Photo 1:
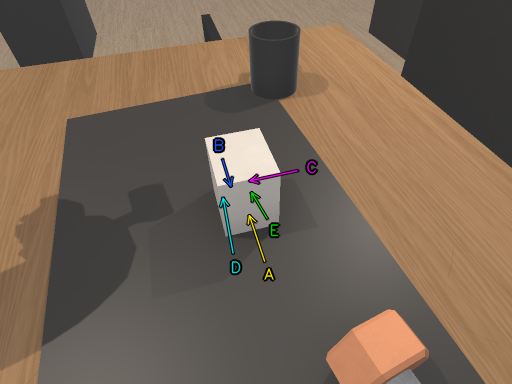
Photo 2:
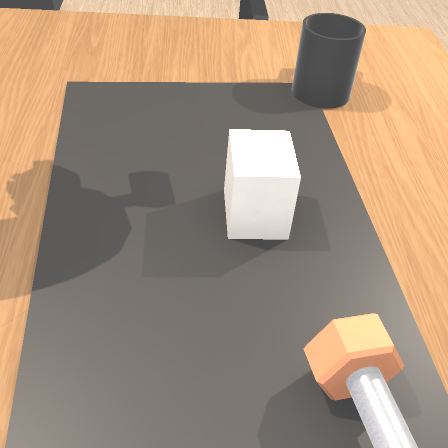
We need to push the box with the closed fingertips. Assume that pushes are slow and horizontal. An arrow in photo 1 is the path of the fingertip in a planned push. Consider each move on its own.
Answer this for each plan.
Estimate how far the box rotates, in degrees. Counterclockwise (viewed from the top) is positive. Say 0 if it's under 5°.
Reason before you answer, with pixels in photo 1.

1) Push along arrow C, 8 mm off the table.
Center of mass: [242, 182]
Path: [297, 170] to [250, 180]
Looking along the push, its line passes 27 mm right of the center of mass.
Pushing on the right turns it counterclockwise.
Answer: 23

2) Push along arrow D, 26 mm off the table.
Center of mass: [242, 182]
Path: [233, 253] to [223, 198]
Looking along the push, its line passes 21 mm left of the center of mass.
Pushing on the left turns it clockwise.
Answer: -44
